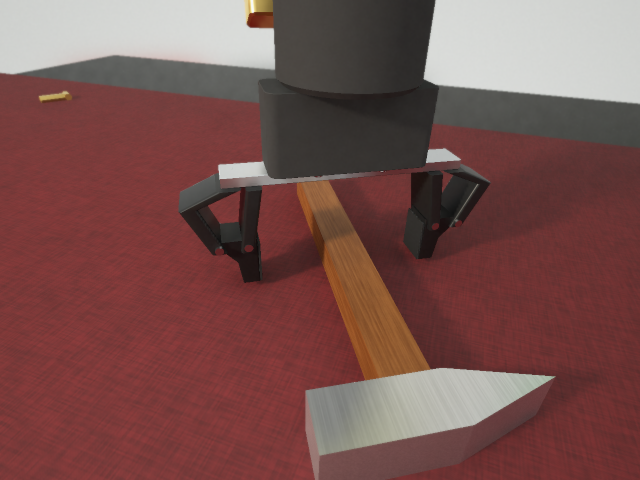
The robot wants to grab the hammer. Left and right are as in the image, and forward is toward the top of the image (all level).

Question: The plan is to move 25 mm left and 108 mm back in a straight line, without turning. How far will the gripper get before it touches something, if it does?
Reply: About 81 mm
